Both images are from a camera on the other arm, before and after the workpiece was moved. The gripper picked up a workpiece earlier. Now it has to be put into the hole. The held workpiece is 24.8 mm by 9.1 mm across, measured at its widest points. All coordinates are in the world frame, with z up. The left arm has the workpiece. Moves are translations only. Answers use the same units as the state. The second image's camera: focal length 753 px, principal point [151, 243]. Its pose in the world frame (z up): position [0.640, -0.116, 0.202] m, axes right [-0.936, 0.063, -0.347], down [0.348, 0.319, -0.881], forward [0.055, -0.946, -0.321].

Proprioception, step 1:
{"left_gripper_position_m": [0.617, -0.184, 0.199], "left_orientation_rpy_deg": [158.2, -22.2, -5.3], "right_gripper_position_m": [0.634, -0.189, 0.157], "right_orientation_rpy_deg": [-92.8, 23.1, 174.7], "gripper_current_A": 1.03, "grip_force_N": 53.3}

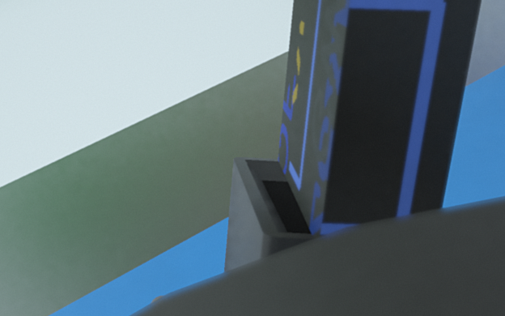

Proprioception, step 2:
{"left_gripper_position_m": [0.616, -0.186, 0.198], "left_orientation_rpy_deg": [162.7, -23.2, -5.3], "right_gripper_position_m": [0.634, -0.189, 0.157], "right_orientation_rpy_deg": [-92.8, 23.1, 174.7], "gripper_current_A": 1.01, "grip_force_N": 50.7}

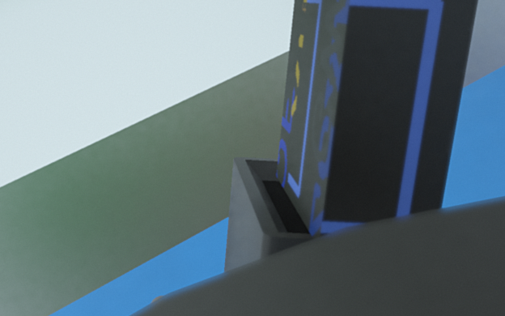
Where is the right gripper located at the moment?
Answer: [0.634, -0.189, 0.157]

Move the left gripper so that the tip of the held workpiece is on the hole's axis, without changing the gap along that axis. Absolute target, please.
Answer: [0.616, -0.193, 0.198]

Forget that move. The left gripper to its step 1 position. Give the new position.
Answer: [0.617, -0.184, 0.199]

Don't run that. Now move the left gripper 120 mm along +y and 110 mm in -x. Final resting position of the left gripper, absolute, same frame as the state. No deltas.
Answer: [0.506, -0.066, 0.198]
